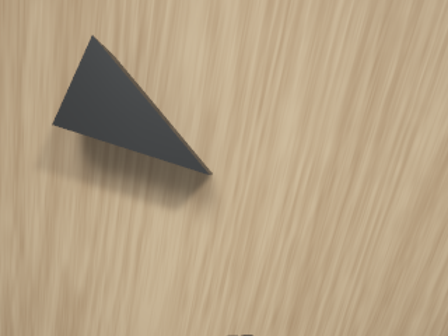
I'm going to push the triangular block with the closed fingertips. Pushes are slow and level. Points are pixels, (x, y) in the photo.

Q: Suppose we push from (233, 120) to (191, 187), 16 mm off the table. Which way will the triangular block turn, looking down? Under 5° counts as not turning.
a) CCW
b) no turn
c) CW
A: c
